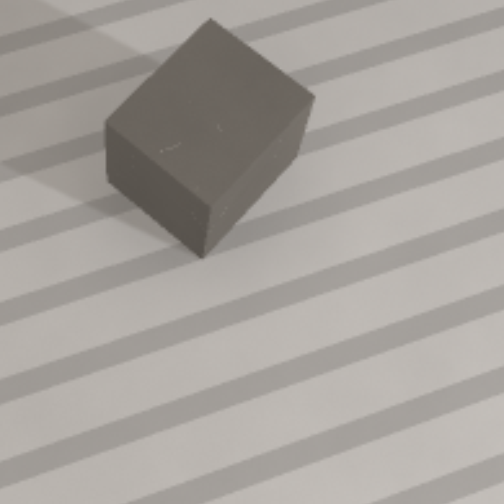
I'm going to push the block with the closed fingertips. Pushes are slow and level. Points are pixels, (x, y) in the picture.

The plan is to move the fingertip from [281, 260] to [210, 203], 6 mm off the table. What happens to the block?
It slides, and turns clockwise by about 20° (seen from above).
